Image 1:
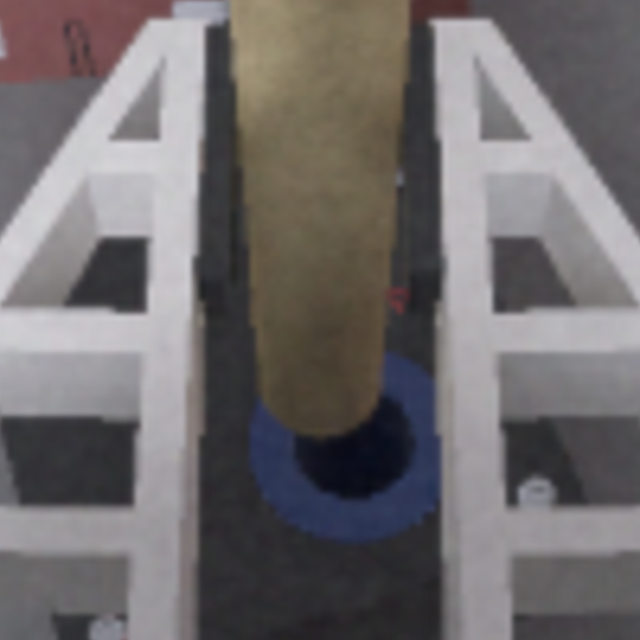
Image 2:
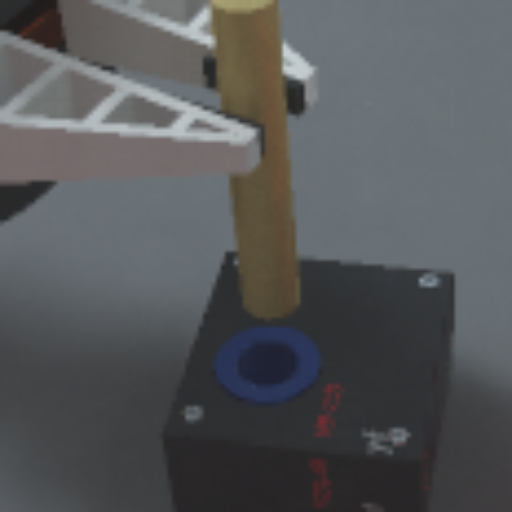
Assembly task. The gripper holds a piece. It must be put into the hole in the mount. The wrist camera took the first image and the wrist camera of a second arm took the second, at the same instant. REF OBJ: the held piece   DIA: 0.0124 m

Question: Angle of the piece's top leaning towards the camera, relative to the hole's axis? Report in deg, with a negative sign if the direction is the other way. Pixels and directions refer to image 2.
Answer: 1
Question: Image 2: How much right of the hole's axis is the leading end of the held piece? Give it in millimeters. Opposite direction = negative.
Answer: 2.0
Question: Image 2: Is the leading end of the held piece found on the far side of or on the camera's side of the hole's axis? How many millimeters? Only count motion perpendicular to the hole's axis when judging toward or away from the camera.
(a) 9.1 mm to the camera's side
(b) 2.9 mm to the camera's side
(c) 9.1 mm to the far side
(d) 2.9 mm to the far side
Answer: d
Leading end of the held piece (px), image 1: (320, 380)
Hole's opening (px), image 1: (353, 440)
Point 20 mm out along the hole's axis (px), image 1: (354, 365)
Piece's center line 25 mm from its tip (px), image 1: (320, 264)
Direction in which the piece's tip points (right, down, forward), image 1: [0.00, 0.54, 0.84]
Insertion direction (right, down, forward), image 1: [0.01, 0.54, 0.84]
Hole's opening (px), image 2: (267, 362)
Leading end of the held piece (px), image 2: (271, 298)
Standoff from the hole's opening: 16.2 mm
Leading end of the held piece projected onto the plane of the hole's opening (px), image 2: (275, 352)
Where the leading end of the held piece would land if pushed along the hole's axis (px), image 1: (321, 440)
